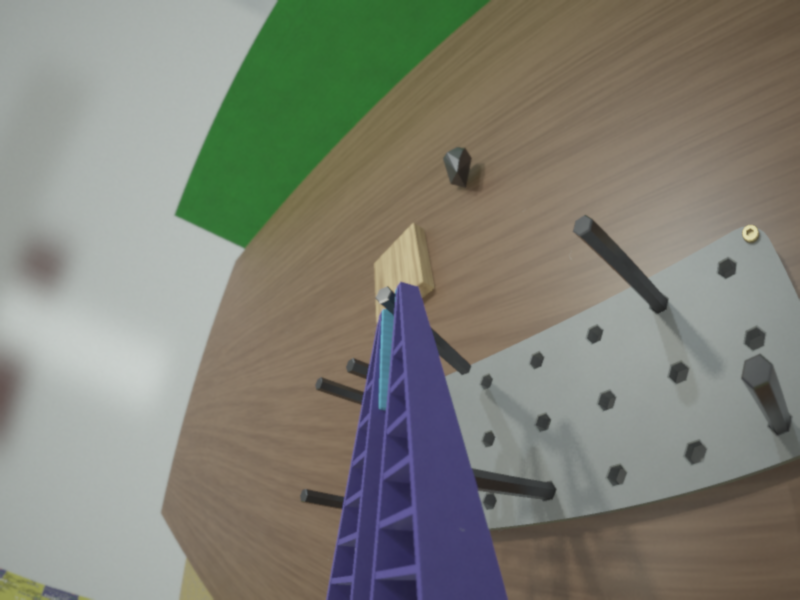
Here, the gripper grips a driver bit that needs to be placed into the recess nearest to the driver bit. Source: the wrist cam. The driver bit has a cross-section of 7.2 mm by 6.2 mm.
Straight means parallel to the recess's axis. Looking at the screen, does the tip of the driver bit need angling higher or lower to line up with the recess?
Higher
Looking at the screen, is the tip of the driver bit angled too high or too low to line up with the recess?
Too low
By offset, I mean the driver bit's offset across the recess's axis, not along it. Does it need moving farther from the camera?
No.
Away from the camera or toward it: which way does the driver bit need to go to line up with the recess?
toward
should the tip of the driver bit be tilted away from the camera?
no
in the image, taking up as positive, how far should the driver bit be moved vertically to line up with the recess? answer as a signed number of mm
-2 mm
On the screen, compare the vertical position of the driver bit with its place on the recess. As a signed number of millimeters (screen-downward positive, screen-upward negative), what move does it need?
+2 mm
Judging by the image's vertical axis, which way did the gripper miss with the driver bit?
Up
